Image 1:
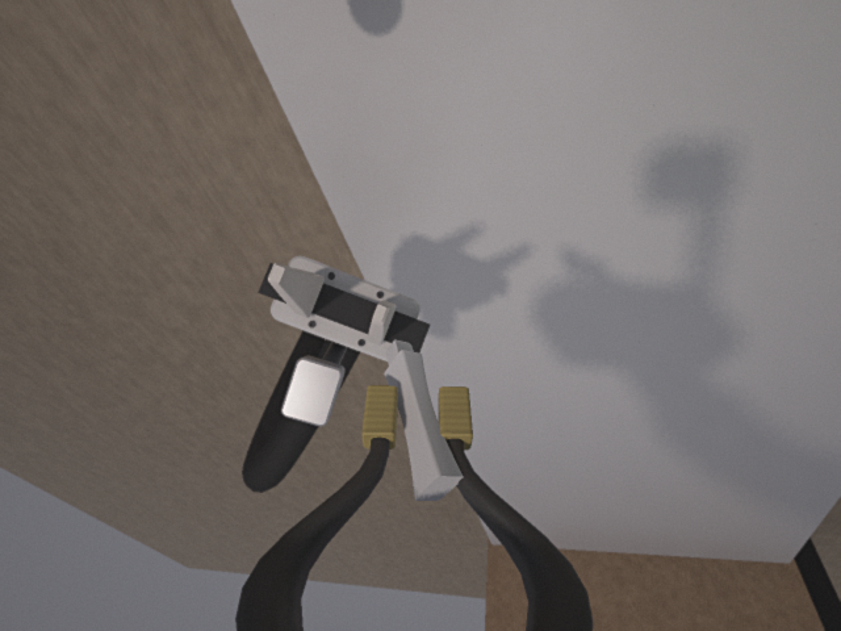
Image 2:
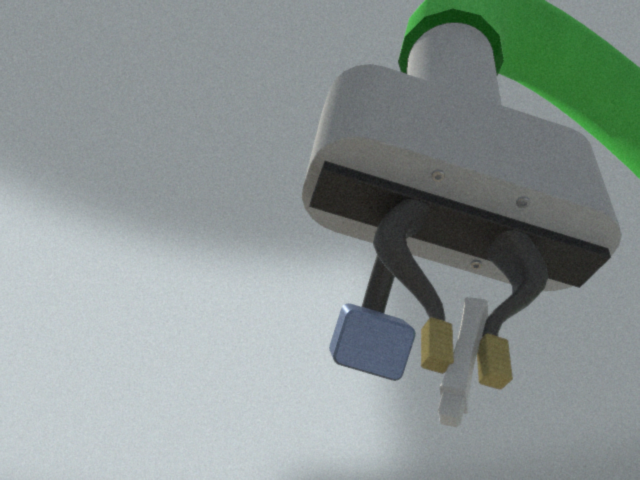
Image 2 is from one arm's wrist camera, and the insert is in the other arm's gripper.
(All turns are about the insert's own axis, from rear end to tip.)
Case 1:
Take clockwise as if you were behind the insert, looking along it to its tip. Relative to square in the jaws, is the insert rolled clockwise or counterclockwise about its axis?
clockwise
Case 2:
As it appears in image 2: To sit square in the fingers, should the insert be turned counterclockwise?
no
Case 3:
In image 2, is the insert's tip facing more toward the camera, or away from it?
toward
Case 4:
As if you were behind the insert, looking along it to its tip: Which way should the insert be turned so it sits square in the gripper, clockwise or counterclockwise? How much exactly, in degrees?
counterclockwise, 30°
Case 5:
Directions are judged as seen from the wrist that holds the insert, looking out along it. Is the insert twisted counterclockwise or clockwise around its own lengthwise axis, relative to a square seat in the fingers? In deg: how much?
clockwise, 30°
